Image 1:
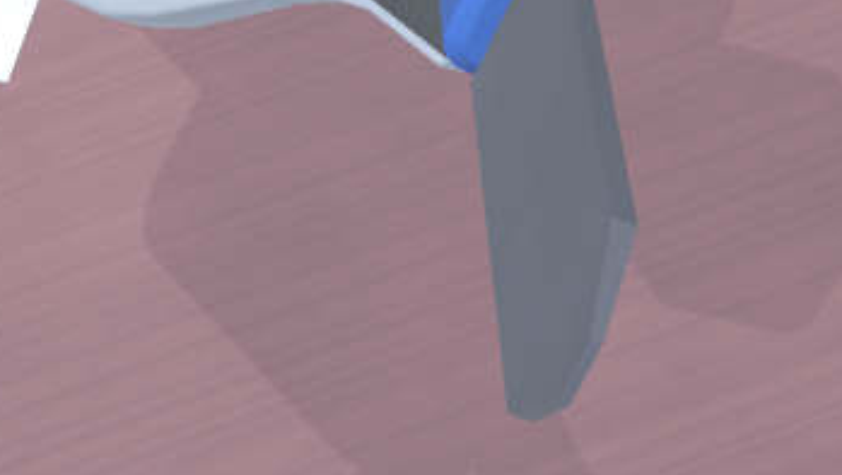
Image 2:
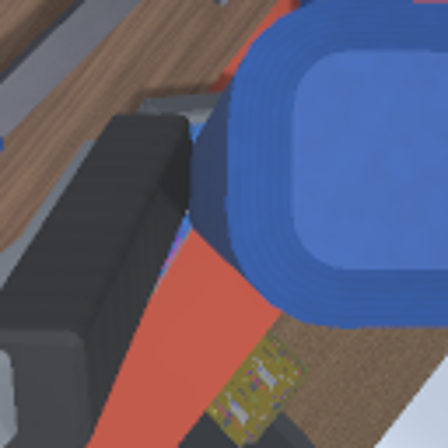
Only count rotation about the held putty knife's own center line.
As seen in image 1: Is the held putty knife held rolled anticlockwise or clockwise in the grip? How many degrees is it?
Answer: 0 degrees
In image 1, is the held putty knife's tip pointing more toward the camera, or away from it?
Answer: toward
